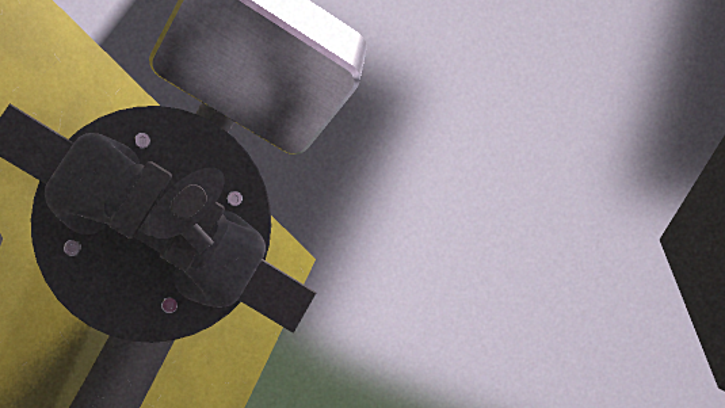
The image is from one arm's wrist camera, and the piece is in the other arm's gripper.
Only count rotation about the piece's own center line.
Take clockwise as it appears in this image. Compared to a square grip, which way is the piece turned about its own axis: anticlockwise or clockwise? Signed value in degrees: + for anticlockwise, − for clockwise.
-15
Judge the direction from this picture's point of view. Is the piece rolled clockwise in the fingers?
Yes
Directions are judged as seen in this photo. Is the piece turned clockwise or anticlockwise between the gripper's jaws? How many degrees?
15 degrees clockwise
